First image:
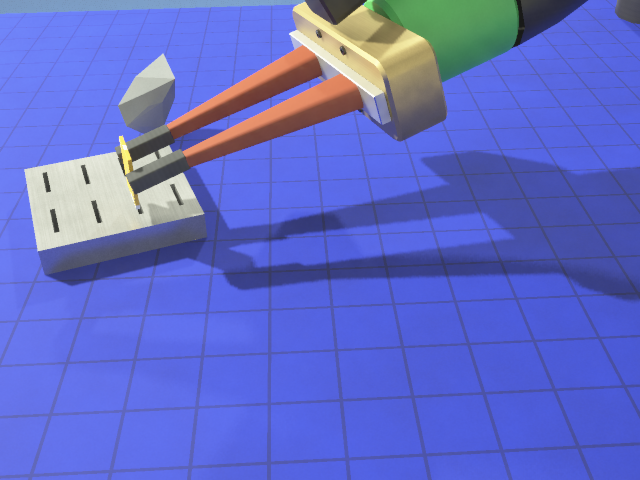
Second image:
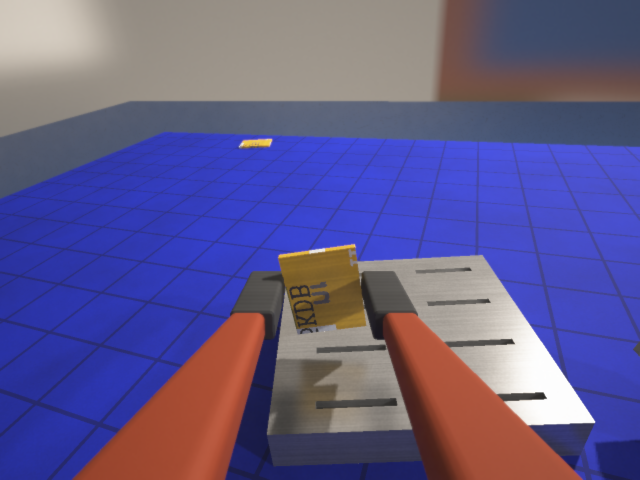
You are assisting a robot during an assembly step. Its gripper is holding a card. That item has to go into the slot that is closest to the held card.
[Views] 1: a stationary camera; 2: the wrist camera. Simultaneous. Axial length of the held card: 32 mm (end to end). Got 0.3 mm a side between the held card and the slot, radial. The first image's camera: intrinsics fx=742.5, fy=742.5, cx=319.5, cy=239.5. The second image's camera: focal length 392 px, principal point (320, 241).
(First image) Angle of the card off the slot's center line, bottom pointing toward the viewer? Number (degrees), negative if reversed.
-6
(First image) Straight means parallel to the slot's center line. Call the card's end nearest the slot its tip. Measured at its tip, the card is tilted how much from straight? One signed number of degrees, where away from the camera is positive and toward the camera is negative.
+6°
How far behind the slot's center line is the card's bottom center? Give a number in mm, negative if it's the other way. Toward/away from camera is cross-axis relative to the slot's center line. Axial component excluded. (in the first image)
-6.6
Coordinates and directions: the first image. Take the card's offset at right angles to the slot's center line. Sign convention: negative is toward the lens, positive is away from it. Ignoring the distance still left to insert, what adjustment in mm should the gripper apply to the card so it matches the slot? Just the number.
6.6
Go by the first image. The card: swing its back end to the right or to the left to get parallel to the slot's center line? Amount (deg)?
0°
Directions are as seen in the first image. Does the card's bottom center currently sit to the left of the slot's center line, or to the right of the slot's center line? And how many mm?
1.3 mm left
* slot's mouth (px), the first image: (137, 202)
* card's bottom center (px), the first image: (133, 196)
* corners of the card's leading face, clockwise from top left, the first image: (127, 184), (131, 184), (140, 209), (136, 209)
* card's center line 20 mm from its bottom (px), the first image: (128, 166)
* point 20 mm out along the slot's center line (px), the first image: (131, 171)
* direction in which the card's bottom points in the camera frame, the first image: [-0.02, 0.76, 0.65]
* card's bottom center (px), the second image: (331, 328)
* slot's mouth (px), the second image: (351, 348)
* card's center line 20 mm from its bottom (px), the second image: (322, 282)
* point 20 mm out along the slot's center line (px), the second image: (349, 304)
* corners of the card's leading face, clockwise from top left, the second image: (298, 330), (365, 322), (366, 326), (297, 334)
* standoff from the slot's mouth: 8.1 mm
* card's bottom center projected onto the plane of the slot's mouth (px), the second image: (332, 345)
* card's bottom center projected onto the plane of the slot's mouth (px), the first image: (136, 209)
